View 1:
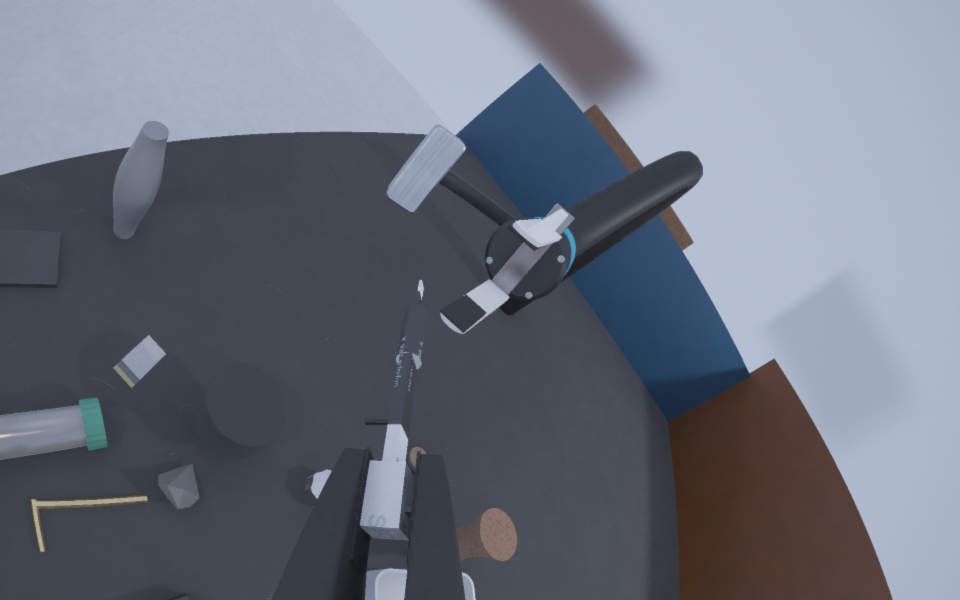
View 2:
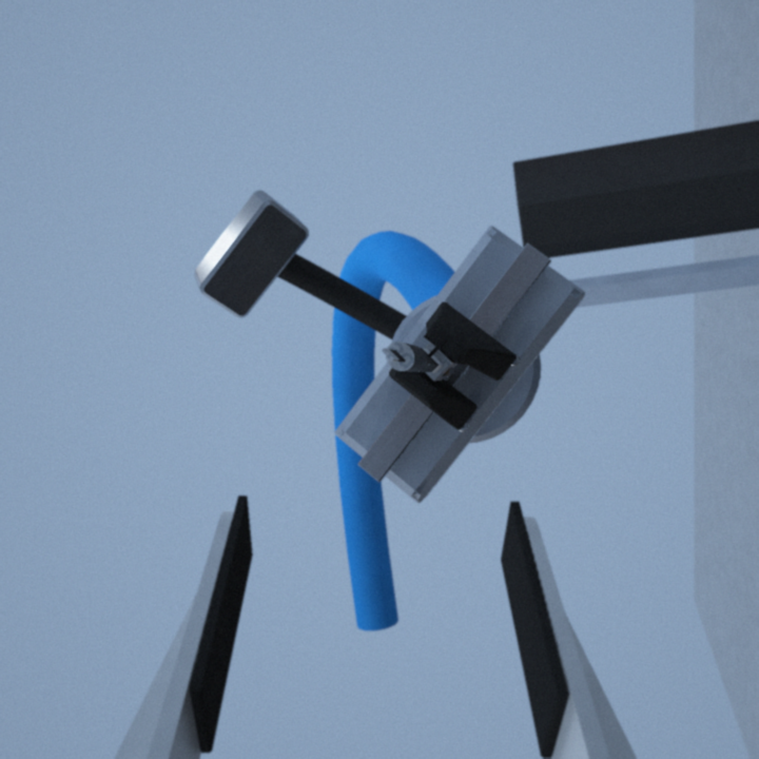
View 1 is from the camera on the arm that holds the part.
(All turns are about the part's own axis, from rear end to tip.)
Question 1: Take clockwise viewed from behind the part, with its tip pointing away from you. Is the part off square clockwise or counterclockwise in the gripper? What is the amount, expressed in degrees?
Counterclockwise, 7 deg
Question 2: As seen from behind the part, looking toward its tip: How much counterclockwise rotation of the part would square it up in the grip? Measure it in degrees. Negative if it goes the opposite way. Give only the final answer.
-7
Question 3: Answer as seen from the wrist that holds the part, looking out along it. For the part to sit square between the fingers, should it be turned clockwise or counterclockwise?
Clockwise
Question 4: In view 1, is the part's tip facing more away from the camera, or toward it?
Away
